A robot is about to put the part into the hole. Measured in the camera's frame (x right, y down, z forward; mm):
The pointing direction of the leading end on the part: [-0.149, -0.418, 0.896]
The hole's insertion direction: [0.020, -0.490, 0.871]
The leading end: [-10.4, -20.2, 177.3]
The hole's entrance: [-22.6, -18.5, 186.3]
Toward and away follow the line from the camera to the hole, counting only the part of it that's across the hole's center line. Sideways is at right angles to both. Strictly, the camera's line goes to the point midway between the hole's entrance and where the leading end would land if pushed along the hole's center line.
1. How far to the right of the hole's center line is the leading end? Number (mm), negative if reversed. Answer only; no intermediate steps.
10.3

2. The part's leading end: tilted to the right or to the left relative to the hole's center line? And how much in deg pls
Left, 8°

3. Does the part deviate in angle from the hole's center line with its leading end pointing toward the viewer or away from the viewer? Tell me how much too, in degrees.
Away, 7°

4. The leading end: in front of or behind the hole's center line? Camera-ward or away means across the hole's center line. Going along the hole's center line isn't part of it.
In front
